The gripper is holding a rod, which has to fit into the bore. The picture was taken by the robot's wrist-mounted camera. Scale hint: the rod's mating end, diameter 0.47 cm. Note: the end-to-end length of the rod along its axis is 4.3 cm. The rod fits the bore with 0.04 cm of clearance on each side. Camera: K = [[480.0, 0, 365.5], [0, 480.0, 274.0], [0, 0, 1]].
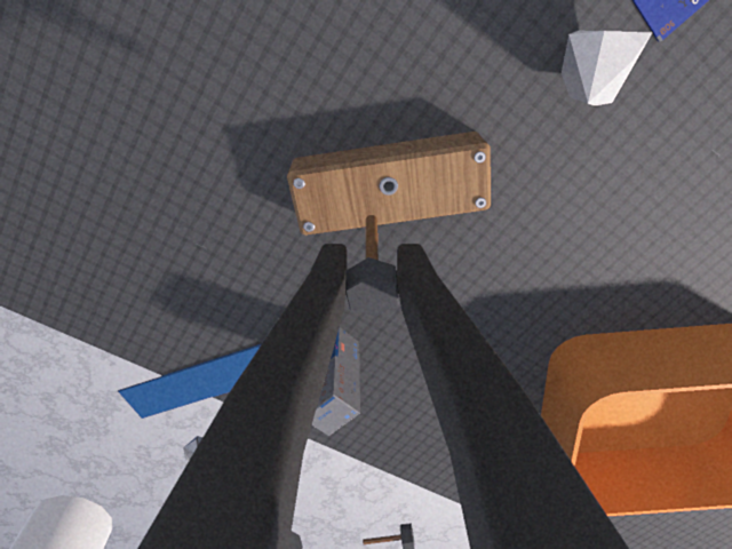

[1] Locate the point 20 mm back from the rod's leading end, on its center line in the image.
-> (371, 252)
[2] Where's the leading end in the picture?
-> (371, 218)
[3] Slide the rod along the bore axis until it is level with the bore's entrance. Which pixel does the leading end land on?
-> (368, 181)
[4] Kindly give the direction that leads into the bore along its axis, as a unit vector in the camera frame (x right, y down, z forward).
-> [-0.02, -0.51, 0.86]
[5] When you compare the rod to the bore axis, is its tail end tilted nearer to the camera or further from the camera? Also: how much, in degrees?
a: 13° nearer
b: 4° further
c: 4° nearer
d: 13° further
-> d
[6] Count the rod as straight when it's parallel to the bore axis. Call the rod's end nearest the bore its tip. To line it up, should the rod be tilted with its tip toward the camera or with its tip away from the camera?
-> Tilt it 13° with its tip away from the camera.
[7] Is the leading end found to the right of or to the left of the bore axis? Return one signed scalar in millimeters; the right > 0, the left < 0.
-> -9
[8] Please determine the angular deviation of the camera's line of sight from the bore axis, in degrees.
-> 21
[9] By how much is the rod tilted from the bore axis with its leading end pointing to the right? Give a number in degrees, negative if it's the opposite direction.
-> 3
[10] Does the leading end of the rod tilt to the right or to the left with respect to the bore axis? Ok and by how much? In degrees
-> 3° right
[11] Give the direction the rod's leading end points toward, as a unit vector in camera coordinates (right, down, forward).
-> [0.00, -0.69, 0.72]
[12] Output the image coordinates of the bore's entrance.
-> (388, 186)
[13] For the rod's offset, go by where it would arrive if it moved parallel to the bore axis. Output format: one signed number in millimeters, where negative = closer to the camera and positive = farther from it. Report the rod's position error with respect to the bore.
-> -4
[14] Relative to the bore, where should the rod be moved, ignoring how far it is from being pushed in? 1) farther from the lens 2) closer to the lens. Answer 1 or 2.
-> 1
